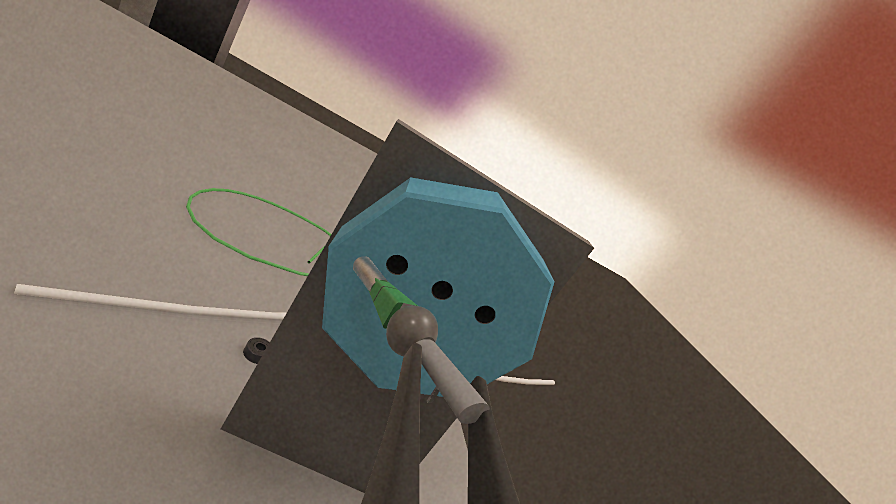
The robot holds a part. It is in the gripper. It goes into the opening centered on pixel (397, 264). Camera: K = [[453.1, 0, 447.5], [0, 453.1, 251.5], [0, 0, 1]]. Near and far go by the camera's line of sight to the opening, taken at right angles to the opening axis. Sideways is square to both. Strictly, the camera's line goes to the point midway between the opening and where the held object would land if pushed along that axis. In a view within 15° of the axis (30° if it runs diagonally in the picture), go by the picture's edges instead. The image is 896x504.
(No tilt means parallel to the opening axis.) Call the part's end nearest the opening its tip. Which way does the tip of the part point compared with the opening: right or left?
Left

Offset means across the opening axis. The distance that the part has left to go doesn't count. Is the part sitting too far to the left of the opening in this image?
Yes

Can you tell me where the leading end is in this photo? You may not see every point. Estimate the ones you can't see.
x=361, y=264

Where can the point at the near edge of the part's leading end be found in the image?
x=364, y=255

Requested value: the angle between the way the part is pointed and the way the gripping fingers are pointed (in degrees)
34 degrees

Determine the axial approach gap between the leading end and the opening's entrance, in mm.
7.7 mm

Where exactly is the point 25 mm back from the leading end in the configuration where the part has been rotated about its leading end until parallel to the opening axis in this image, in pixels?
x=348, y=293

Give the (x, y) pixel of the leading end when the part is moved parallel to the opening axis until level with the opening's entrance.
x=365, y=256
